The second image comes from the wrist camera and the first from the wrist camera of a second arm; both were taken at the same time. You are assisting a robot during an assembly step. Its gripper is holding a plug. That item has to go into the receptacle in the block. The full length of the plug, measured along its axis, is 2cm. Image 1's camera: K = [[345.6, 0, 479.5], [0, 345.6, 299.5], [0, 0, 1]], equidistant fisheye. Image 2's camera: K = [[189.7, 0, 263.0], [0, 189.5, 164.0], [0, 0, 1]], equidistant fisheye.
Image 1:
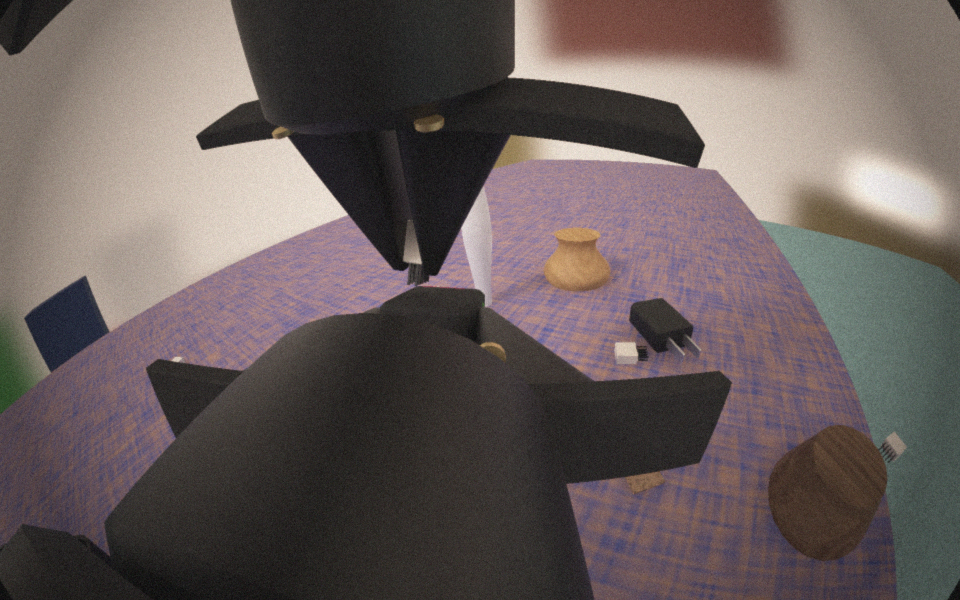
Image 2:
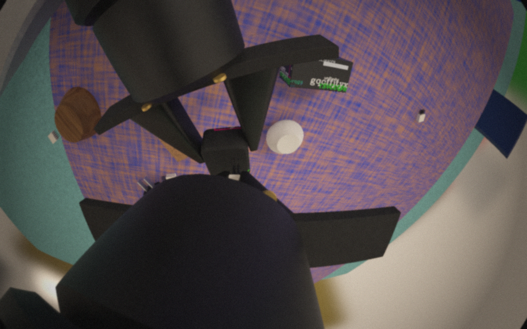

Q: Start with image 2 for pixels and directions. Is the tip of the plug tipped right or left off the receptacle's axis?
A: Right
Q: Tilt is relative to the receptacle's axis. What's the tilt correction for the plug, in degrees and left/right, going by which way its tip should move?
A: 6° left
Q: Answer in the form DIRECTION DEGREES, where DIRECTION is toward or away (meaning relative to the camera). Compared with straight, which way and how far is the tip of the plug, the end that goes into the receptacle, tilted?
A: toward 3
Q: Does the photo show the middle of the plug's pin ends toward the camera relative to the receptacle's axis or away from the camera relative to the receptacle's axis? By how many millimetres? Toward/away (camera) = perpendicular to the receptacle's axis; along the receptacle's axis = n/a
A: Away, 0.1 mm
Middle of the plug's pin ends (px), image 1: (418, 283)
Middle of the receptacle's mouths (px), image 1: (418, 294)
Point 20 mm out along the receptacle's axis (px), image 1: (417, 233)
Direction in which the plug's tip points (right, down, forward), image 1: [-0.13, 0.97, 0.21]
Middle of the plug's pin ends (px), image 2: (236, 169)
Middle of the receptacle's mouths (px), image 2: (236, 164)
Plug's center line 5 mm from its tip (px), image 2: (236, 176)
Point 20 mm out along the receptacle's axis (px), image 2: (237, 193)
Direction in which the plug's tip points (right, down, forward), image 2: [0.00, -0.85, 0.52]
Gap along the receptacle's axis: 3.9 mm
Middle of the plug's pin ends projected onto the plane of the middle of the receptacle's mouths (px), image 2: (236, 164)
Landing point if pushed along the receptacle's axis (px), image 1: (418, 294)
